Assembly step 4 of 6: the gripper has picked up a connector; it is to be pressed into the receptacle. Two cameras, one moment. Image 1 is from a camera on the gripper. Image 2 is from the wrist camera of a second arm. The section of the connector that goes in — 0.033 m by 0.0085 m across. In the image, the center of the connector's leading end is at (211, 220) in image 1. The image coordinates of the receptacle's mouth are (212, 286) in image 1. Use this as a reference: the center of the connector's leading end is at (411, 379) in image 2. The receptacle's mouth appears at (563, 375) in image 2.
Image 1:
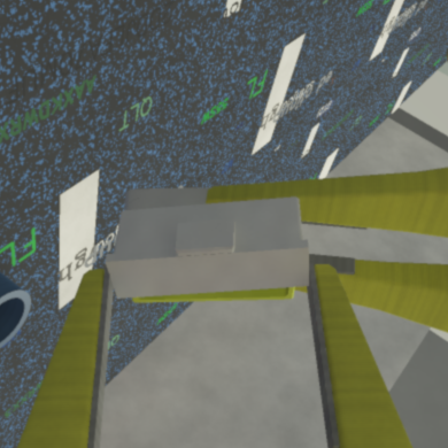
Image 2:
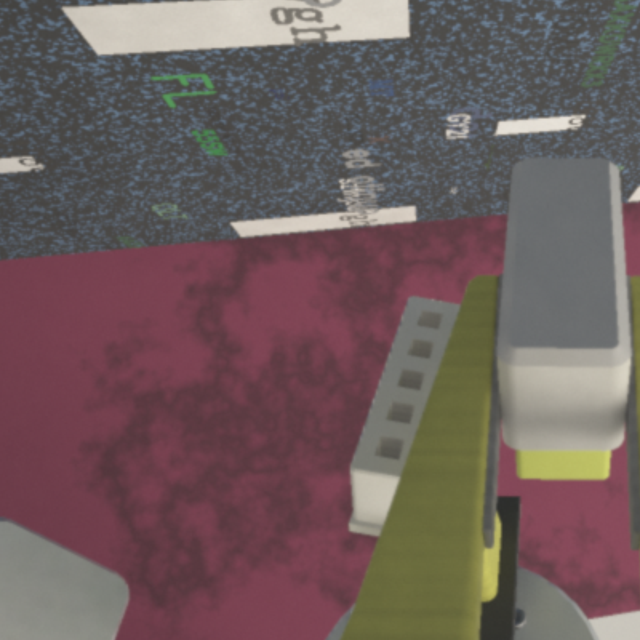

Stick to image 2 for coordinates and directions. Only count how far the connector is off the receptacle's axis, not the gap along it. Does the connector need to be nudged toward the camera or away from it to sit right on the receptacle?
Toward it
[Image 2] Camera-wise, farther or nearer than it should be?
Farther
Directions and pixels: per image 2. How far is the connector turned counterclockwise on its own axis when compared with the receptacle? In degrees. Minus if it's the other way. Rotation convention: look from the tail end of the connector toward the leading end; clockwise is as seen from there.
+6
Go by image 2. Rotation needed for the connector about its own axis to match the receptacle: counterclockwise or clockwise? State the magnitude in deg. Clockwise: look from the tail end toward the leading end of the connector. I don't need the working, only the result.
Clockwise, 6°
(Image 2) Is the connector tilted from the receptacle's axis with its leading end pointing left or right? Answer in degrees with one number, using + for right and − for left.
+7
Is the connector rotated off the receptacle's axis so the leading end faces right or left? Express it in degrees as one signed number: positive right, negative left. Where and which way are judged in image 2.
+7
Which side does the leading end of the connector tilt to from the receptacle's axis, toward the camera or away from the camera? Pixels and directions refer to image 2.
Toward
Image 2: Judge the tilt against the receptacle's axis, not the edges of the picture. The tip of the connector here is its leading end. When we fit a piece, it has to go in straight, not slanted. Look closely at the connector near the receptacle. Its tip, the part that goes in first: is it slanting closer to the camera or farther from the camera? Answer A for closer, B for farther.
A
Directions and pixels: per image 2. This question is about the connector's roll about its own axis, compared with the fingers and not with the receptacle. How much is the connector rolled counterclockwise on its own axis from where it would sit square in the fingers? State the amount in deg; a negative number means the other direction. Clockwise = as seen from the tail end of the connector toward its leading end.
+6
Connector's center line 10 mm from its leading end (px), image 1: (209, 257)
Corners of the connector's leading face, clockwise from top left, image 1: (120, 209), (298, 195), (299, 231), (130, 244)
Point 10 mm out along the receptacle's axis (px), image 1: (213, 324)
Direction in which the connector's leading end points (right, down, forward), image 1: [0.02, -0.76, 0.65]
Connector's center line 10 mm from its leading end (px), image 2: (410, 421)
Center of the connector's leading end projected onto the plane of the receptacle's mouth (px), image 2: (410, 373)
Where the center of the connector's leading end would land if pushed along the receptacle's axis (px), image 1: (211, 216)
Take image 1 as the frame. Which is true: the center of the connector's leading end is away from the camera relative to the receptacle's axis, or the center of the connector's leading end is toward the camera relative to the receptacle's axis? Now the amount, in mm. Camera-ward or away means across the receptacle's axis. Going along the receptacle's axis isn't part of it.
Toward, 22 mm
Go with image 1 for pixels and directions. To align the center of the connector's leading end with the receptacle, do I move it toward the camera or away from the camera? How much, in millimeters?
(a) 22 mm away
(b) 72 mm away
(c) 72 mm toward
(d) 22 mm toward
a
